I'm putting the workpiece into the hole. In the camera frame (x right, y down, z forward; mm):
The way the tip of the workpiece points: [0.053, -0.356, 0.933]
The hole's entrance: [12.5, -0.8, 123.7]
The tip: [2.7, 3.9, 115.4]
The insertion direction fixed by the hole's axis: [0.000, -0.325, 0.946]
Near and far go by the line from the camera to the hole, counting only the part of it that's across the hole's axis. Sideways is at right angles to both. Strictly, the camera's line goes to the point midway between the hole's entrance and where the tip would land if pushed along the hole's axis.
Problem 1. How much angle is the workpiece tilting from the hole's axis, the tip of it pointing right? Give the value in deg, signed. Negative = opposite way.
3

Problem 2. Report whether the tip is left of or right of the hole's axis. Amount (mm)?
Left, 10.0 mm

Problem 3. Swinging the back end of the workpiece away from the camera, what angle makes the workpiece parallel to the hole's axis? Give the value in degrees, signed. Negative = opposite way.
-1
